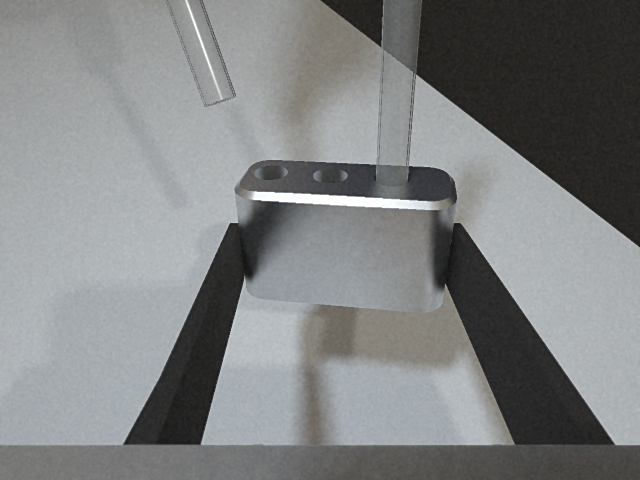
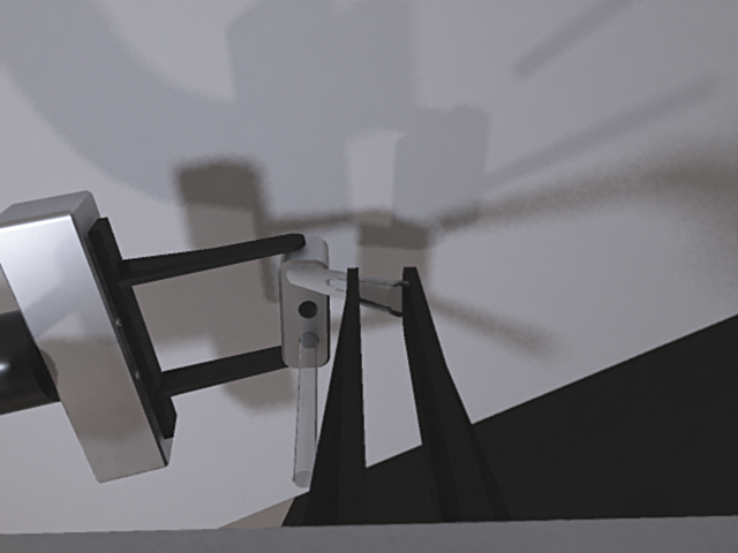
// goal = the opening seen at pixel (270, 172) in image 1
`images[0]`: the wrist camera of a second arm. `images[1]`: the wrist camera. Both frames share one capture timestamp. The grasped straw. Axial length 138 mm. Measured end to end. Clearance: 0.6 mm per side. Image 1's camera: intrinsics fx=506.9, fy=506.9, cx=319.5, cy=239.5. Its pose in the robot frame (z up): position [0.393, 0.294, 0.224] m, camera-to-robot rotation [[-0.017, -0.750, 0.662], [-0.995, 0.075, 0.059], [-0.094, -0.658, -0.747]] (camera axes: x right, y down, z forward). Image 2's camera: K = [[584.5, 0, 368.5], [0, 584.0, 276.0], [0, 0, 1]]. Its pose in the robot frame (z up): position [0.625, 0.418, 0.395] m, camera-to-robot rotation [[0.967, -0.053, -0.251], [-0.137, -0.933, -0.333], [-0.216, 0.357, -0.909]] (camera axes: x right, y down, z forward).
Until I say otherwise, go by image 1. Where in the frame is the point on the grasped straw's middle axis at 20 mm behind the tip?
(194, 31)
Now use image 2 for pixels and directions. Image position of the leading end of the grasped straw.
(296, 274)
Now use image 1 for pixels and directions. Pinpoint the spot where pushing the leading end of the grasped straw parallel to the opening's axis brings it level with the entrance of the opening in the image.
(229, 176)
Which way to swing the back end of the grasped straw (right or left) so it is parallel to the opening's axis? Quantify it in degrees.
right, 14.1 deg
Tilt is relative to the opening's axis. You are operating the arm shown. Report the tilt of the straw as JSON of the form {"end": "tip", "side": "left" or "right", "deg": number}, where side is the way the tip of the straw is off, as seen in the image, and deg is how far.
{"end": "tip", "side": "right", "deg": 14.1}
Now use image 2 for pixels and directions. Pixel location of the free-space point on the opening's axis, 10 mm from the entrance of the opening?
(306, 285)
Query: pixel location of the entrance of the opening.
(307, 277)
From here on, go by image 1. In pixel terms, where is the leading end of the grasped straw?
(220, 101)
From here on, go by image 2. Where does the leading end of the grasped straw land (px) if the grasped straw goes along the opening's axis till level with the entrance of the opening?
(298, 256)
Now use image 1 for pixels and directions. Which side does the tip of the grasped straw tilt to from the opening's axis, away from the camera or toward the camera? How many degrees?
toward, 20.1 deg
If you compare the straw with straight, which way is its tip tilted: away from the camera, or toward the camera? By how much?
Toward the camera, 20.1 degrees
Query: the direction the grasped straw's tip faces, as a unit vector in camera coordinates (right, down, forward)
[0.31, 0.92, 0.23]
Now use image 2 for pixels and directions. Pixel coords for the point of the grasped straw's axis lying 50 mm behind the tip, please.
(321, 280)
